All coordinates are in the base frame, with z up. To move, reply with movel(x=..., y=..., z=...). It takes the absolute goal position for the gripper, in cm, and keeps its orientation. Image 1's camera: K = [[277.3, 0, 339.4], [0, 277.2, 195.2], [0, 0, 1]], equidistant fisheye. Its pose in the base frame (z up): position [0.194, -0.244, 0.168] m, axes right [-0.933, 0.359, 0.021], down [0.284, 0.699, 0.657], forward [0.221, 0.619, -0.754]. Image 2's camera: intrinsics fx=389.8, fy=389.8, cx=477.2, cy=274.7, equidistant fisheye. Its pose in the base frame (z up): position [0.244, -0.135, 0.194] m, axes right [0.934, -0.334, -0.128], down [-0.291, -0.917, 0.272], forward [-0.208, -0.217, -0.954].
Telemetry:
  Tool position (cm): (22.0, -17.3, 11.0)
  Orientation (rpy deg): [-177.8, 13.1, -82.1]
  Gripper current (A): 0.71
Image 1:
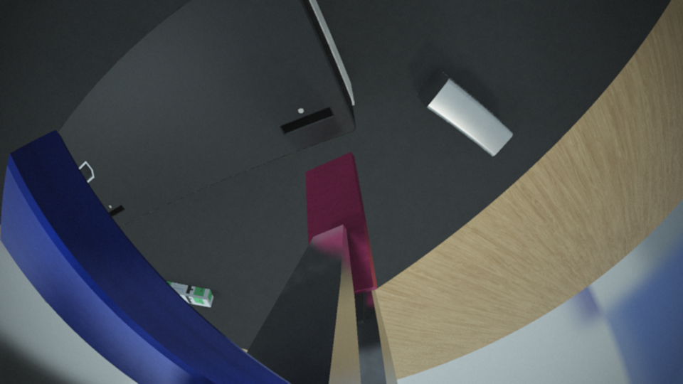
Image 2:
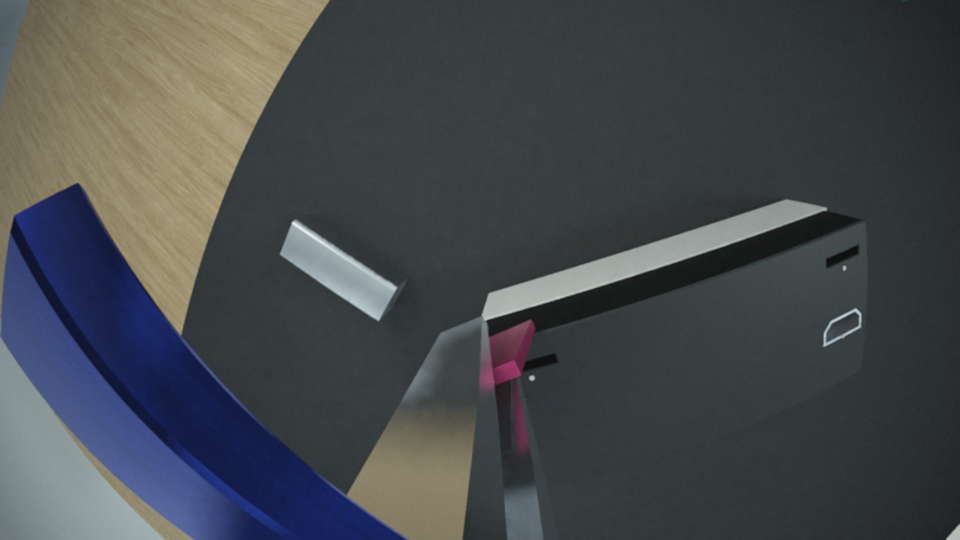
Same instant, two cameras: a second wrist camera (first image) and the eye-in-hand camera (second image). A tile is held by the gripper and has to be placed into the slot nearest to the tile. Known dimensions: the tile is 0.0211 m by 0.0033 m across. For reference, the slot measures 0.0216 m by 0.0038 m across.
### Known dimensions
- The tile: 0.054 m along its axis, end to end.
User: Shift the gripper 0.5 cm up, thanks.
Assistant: movel(x=22.0, y=-17.3, z=11.5)
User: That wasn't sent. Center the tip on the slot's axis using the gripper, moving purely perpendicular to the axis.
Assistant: movel(x=22.3, y=-19.1, z=11.0)
